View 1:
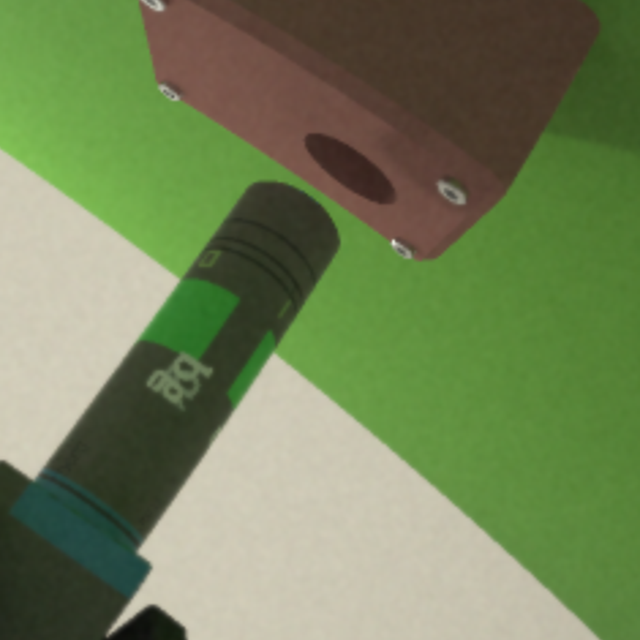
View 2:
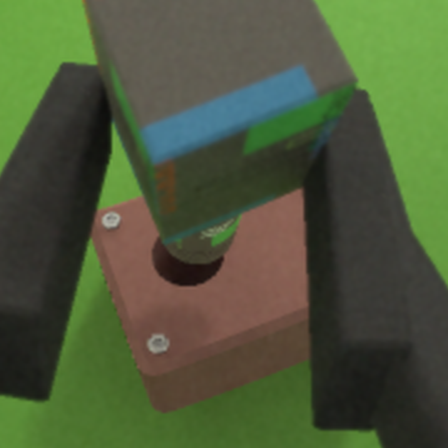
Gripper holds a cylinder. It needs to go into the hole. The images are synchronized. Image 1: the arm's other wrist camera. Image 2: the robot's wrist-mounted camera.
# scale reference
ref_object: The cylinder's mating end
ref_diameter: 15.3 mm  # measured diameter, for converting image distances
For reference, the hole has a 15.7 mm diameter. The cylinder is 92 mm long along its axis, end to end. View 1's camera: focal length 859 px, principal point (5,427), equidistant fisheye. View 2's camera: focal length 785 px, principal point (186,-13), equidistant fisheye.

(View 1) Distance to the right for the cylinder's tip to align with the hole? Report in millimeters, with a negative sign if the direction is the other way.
2.6

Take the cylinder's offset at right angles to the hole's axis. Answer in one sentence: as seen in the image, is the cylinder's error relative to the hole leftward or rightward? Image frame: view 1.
Its error is leftward.

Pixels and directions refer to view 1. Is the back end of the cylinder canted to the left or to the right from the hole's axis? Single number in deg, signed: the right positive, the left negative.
1

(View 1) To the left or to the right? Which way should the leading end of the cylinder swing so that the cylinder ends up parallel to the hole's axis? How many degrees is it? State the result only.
Right, 1°

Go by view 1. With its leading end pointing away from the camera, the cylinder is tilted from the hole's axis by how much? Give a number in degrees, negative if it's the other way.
17

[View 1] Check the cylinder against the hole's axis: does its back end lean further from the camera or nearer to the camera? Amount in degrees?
Nearer, 17°
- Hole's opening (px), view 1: (350,169)
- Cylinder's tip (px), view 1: (293,217)
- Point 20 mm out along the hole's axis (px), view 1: (272,280)
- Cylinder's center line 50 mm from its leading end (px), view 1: (88,511)
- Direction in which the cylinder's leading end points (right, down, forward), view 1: [0.60, -0.79, 0.17]
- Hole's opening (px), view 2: (187,254)
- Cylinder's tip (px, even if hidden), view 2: (197,228)
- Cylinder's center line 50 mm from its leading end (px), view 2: (203,156)
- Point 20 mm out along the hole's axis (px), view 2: (182,207)
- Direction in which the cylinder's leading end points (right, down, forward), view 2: [0.00, 0.49, 0.87]
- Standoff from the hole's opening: 11.0 mm
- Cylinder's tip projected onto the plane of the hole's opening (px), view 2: (200,252)
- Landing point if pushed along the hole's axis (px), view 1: (335,157)

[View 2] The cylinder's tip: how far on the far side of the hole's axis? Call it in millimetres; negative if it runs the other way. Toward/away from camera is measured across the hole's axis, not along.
0.0
